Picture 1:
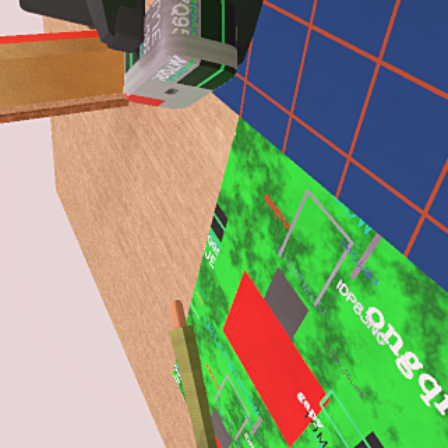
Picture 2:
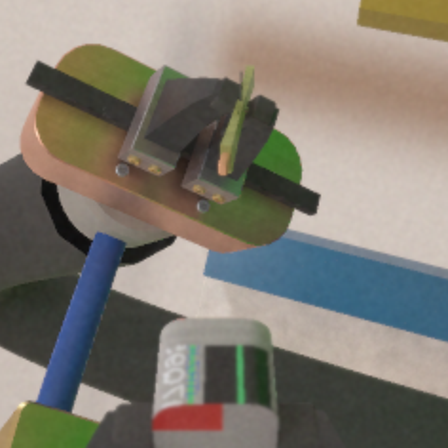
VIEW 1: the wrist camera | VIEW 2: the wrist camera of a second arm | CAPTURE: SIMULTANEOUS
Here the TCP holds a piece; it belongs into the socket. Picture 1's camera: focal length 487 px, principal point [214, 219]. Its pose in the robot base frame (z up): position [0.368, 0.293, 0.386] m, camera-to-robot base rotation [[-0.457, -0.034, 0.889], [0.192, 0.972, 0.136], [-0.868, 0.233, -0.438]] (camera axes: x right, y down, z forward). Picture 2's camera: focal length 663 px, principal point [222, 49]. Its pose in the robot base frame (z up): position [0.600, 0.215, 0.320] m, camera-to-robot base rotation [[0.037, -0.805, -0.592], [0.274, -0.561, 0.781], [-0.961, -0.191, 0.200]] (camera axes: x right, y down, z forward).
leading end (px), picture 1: [175, 301]
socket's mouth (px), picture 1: [172, 91]
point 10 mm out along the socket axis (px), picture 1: [172, 130]
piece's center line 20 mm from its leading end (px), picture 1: [193, 384]
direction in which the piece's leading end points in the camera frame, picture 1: [-0.23, -0.95, 0.22]
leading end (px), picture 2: [222, 170]
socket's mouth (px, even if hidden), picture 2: [215, 364]
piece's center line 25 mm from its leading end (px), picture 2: [234, 131]
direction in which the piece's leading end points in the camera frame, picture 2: [-0.13, 0.27, -0.95]
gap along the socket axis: 0.052 m
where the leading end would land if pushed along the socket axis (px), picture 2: [222, 360]
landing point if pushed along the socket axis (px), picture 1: [175, 93]
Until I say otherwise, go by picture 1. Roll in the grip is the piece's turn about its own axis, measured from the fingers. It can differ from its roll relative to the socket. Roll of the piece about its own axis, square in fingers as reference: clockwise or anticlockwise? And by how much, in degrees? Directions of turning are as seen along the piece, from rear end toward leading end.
Unclear from this view: probably between 49.0 deg clockwise and 19.0 deg clockwise. A closer look or another angle would help.
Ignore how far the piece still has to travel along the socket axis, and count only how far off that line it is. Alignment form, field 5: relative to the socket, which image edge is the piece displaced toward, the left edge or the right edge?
Right edge
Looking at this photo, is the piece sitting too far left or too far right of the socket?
It's sitting too far right.
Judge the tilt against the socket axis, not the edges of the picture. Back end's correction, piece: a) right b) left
b
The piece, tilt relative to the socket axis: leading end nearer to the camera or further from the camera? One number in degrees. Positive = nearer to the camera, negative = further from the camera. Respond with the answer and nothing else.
-8.9
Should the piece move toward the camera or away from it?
toward
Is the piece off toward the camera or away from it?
away
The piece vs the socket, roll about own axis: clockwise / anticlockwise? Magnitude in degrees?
Can't tell exactly from this view: probably between 19.0 deg clockwise and 11.0 deg anticlockwise. I'd look again from closer, or from another side.
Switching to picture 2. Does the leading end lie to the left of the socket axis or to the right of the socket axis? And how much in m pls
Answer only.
0.001 m right
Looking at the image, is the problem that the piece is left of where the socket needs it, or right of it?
It's right of it.
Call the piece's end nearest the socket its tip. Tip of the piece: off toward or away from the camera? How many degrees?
Toward, 13.3°
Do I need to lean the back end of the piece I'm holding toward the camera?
Yes.
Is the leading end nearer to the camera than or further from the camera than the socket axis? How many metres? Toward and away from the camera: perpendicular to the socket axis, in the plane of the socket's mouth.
0.001 m nearer
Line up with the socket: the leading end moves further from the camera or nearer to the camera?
further
